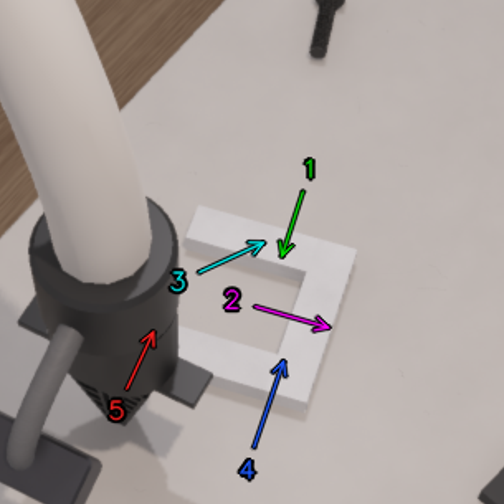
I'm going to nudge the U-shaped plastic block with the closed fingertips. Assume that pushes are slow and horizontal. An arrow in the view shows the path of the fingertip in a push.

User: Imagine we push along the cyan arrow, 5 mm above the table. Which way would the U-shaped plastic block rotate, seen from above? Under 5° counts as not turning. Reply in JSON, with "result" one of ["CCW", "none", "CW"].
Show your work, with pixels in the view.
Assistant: The push goes from (199, 272) to (263, 242).
In the view, it goes mostly right.
The center of mass is at (264, 310).
The push's line passes above the center of mass.
Pushing right, above the center of mass, turns it clockwise.
Answer: {"result": "CW"}
